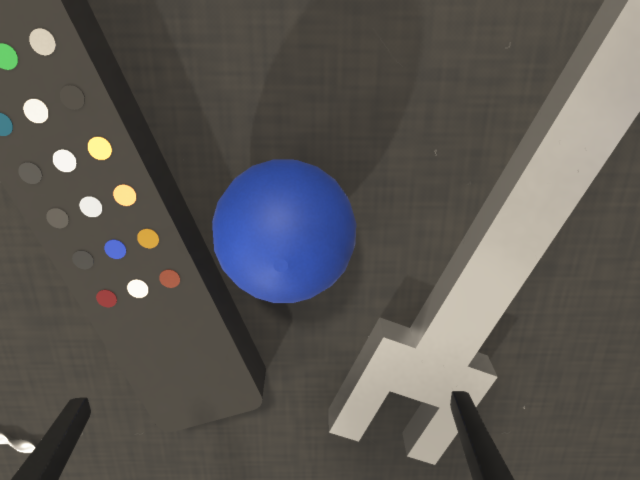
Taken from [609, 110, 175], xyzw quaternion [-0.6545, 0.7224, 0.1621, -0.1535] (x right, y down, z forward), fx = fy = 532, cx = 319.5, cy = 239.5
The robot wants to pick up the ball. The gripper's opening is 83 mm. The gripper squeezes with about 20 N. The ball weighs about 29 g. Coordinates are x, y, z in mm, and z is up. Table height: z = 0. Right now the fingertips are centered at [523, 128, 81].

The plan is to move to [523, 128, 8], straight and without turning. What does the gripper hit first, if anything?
The remote

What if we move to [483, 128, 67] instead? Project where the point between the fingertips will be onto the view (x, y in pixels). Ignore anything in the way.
[293, 474]

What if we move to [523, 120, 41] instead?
[308, 303]
